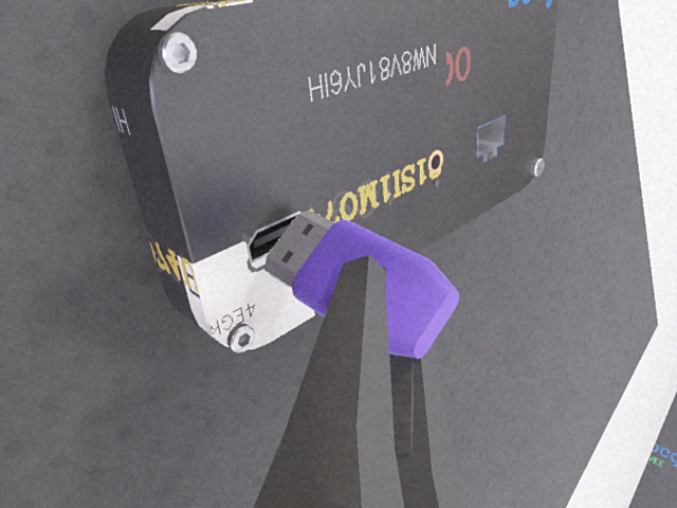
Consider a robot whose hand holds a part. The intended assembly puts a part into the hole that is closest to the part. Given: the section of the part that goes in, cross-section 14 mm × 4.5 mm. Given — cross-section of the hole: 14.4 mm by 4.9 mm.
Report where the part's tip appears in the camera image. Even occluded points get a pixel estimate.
(287, 240)
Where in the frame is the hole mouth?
(280, 234)
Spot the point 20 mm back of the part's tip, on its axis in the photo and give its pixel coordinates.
(368, 285)
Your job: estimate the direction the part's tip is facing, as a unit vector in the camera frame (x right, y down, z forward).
[-0.73, -0.39, 0.56]
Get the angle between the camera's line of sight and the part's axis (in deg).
50 deg
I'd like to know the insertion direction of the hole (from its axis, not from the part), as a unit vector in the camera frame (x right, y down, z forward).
[-0.69, -0.29, 0.67]
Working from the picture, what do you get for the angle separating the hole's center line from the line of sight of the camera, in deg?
42 deg
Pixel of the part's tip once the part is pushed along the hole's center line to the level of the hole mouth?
(277, 235)
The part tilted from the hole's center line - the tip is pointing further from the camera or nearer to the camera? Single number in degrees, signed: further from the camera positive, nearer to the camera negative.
-8
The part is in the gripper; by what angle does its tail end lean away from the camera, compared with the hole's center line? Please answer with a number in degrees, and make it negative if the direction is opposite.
8
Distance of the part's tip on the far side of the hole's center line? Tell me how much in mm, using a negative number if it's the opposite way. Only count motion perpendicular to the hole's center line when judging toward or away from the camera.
-0.6
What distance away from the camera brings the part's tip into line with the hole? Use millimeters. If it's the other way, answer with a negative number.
0.6
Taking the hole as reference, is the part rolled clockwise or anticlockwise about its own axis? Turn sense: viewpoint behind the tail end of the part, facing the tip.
anticlockwise
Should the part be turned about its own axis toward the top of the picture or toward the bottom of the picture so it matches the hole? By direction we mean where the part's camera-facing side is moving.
up
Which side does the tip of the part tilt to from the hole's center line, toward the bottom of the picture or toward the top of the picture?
up
